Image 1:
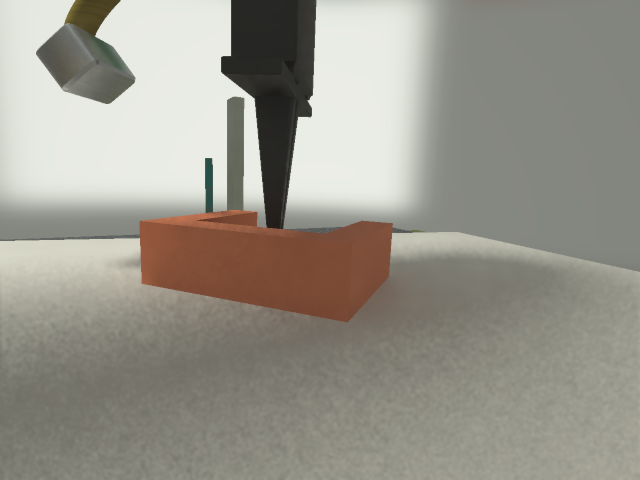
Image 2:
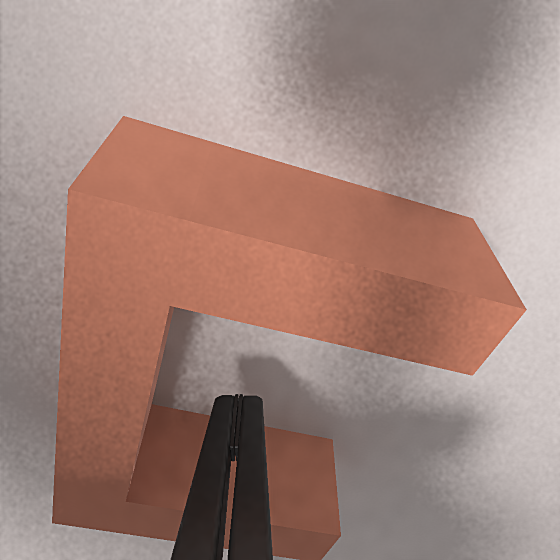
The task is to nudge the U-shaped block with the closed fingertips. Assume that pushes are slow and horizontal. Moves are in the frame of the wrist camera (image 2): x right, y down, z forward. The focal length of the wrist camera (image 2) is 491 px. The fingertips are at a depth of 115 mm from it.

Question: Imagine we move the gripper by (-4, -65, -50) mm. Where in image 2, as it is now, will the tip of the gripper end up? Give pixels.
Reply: (174, 5)

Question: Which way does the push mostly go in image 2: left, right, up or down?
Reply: up

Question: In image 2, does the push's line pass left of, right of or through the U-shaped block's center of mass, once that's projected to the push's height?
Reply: Right of it

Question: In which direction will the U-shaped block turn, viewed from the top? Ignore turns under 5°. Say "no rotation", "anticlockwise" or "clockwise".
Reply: anticlockwise
